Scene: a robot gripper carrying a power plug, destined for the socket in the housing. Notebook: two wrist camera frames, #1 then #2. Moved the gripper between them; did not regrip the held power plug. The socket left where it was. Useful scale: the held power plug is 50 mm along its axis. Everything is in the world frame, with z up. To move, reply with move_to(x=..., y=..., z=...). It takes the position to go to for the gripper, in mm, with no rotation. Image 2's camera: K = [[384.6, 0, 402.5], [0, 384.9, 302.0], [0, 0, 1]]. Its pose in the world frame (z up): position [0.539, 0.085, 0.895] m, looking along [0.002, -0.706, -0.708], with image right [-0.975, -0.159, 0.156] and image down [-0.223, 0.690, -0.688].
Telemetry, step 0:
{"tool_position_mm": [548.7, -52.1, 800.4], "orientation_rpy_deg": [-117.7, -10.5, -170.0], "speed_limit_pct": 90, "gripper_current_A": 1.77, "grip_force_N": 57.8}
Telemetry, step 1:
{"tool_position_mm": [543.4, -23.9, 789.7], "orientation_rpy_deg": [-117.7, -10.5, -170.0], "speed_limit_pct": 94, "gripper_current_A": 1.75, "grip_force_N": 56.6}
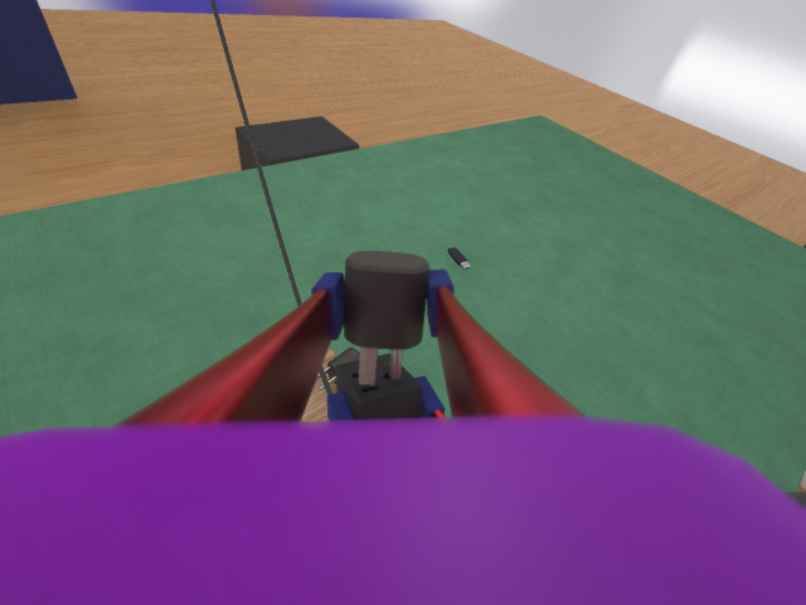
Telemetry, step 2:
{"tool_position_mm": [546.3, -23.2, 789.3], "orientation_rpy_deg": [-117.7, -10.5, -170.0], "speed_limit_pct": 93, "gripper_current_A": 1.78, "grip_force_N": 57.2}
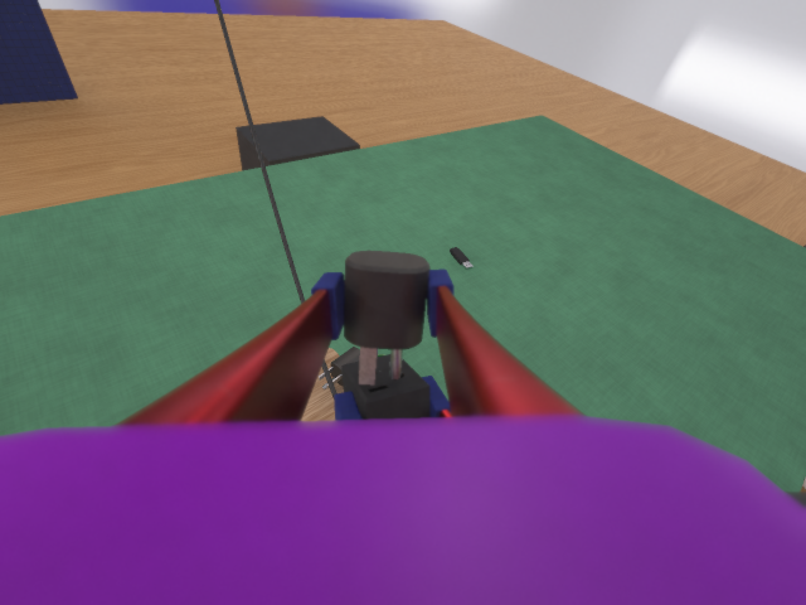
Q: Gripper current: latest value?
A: 1.78 A

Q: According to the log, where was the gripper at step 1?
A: [543.4, -23.9, 789.7]
